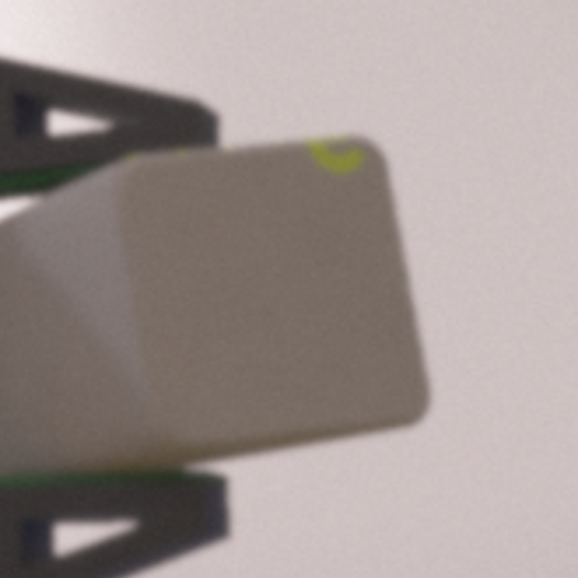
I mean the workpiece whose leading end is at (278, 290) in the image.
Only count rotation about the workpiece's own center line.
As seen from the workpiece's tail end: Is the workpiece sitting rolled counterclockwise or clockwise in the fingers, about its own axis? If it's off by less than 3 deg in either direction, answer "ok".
clockwise
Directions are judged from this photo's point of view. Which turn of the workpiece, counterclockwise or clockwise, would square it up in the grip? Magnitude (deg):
8.6 deg clockwise
